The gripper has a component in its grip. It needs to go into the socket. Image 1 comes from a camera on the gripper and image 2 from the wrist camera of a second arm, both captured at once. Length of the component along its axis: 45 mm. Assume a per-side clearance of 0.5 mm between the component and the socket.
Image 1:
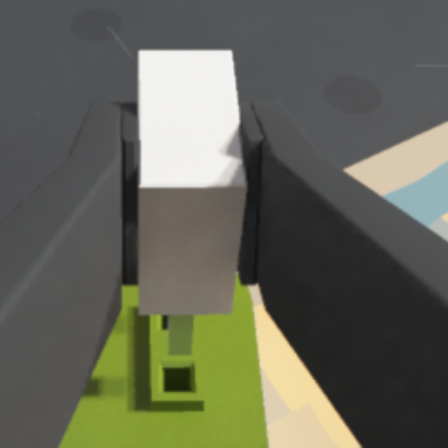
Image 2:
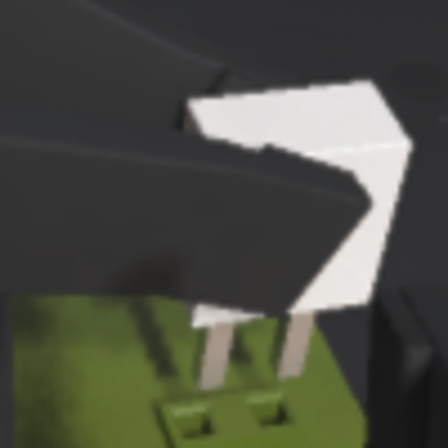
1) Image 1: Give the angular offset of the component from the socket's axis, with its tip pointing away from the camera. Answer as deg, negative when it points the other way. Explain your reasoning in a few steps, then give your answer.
If it were straight, the component would be seen about 34° from end-on
It's seen about 34° from end-on
Its tail end leans 34 - 34 = 0°
Final answer: 0
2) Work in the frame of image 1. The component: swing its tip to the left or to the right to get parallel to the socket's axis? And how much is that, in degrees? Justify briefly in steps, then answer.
Tip at (178, 313)
30 mm back along its center line: (184, 191)
If it were straight, that would be at (184, 191)
The difference has a component of 0.4 px to the left
At about 7.11 px/mm, that's 0.4 / 7.11 = 0.1 mm
Its tail end leans asin(0.1 / 30) = 0° that way
Final answer: 0°
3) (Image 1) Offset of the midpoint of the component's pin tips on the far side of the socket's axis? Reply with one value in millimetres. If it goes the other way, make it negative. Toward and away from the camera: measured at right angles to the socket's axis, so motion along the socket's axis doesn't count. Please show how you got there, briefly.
Image 1: tip at (178, 313), socket at (175, 345)
Image 2: tip at (245, 374), socket at (233, 415)
Let g be the gap along the axis, d the offset away from image 1's camera, and s the offset to the right in image 1
s ≈ 0.1 mm
In image 1 it looks 5.1 mm out along the axis: 0.53 g + 0.85 d = 5.1
In image 2 it looks 0.4 mm across the axis (right is positive): 0.92 d + 0.39 s = 0.4
Solving: g = 9.0 mm, d = 0.4 mm
Final answer: 0.4
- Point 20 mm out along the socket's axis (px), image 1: (179, 275)
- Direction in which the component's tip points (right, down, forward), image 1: [0.00, 0.70, 0.71]
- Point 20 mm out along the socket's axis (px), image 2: (254, 319)
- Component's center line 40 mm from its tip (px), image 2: (291, 155)
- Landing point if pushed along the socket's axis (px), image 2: (236, 416)
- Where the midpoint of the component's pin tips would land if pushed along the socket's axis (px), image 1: (176, 343)
